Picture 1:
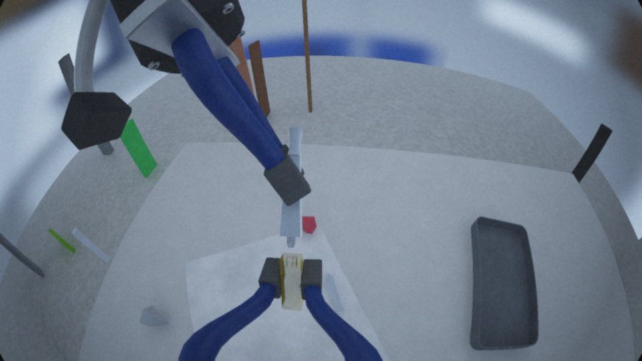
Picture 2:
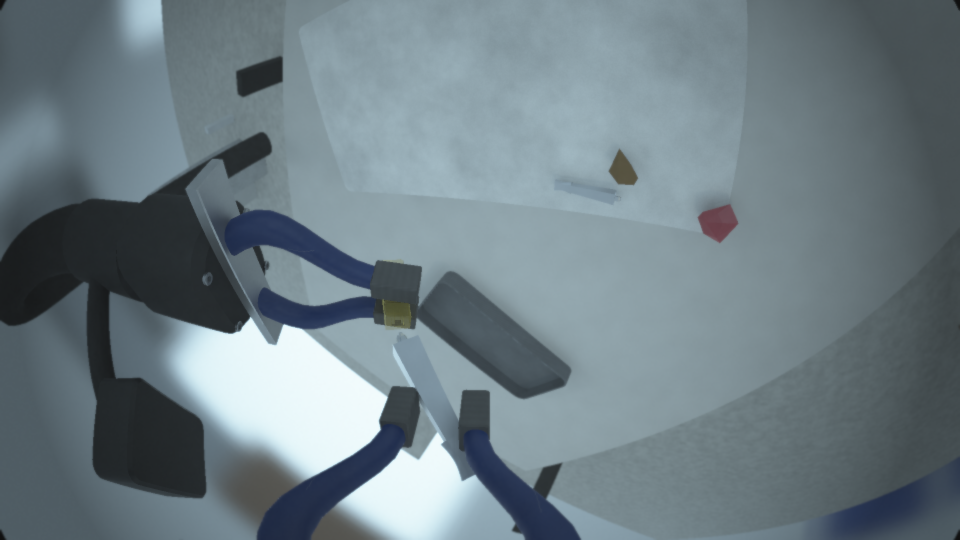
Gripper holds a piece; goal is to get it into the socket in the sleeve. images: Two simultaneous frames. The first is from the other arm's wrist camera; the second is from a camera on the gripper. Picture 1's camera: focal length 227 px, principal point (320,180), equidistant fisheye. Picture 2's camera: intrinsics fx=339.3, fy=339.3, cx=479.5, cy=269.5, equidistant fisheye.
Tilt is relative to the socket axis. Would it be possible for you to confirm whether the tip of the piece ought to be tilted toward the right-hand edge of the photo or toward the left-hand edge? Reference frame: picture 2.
It ought to be tilted toward the right-hand edge.
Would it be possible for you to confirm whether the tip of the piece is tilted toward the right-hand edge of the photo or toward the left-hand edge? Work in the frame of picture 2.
It is tilted toward the left-hand edge.
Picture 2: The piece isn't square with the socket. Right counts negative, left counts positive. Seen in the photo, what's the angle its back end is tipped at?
-16.0°
